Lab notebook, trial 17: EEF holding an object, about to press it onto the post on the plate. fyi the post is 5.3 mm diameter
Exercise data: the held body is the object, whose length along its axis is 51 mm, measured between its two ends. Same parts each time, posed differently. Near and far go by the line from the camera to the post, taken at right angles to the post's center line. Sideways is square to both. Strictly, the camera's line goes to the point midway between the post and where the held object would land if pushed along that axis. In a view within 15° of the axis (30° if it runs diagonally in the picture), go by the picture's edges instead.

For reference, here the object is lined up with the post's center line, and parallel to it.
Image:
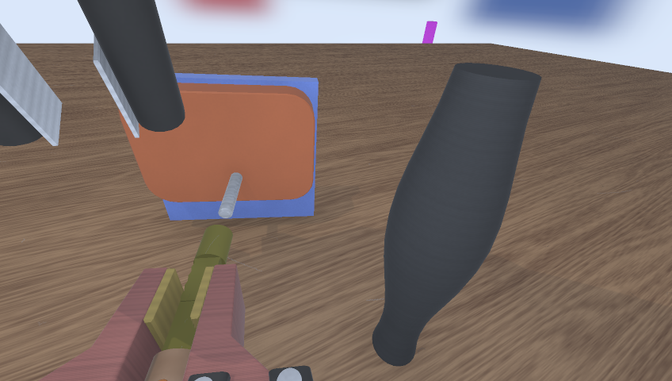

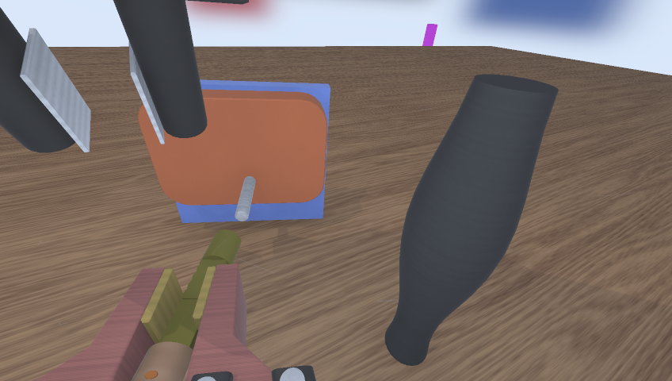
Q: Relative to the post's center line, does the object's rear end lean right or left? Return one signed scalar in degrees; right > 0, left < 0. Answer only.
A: -7

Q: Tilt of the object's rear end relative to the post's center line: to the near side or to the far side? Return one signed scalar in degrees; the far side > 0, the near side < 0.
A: -4

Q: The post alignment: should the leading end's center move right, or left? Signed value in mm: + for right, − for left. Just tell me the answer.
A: +2.8

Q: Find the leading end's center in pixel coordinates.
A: [227, 239]

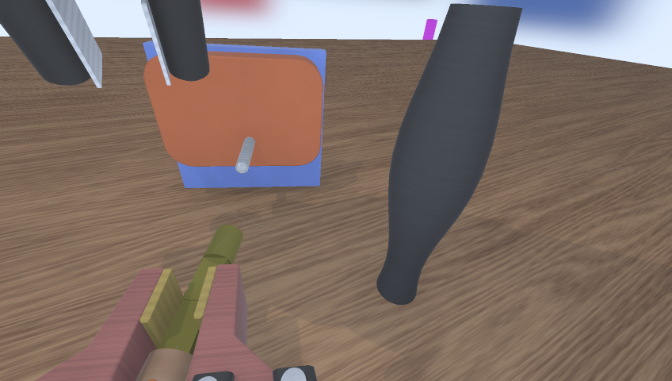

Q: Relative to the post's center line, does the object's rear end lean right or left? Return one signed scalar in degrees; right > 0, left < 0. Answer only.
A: -7

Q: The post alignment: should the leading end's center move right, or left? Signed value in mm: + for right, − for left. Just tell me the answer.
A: -2.4

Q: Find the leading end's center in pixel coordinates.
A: [230, 233]

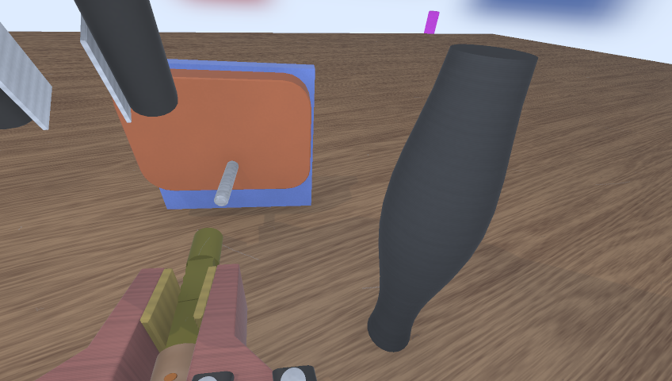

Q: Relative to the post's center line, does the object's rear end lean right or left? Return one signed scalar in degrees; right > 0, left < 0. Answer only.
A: +4

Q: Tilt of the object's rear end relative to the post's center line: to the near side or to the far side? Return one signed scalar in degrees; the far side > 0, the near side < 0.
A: -7

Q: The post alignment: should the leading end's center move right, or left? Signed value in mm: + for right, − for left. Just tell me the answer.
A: 0.0

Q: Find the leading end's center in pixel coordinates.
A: [208, 237]

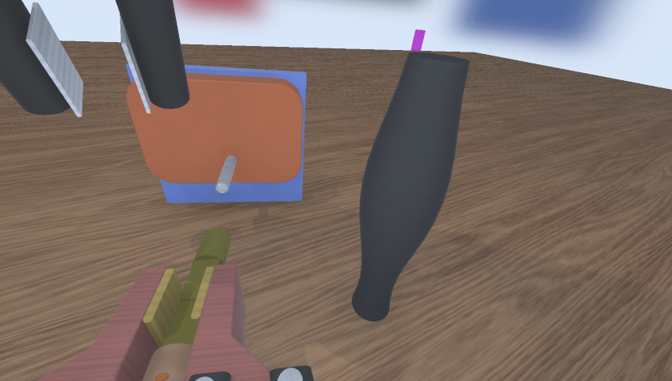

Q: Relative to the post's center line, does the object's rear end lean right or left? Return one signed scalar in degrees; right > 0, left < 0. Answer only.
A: -1

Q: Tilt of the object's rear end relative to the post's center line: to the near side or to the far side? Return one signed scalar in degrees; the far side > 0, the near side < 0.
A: -3

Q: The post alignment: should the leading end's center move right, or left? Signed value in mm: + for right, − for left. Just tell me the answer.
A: -4.0

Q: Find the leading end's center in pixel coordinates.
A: [217, 238]

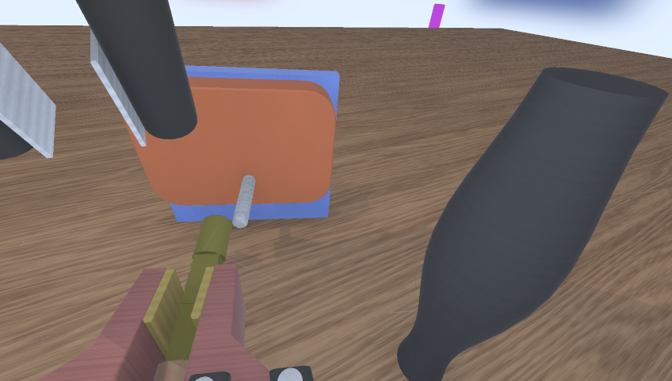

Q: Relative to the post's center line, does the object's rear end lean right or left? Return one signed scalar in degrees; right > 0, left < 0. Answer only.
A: +3

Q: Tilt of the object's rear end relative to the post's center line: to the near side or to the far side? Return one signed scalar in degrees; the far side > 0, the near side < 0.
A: +11

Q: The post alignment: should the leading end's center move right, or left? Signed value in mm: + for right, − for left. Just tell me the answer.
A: +7.3

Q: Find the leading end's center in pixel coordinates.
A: [217, 222]

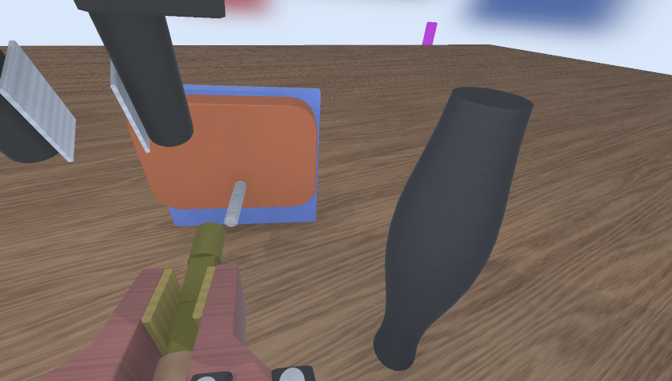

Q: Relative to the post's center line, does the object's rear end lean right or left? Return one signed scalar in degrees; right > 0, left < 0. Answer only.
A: +5

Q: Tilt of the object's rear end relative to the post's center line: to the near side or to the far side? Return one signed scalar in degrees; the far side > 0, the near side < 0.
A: +2

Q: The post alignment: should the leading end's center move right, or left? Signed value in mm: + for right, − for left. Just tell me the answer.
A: +5.8

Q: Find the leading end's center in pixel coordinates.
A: [211, 231]

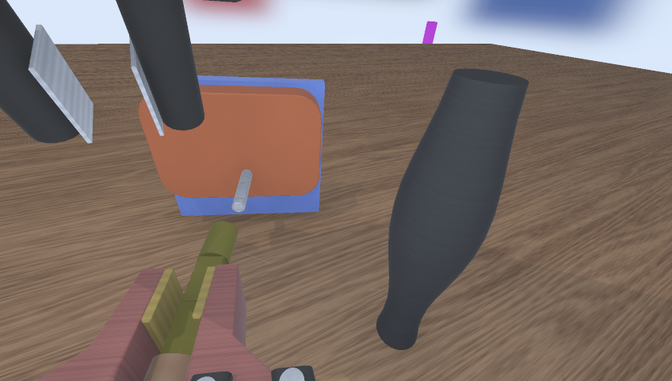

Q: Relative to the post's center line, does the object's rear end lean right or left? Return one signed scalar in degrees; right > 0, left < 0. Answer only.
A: -2

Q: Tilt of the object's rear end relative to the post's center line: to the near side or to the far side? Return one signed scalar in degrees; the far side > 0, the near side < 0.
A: +6

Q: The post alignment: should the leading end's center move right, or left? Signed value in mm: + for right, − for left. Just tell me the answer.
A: +2.7

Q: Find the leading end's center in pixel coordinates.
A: [224, 229]
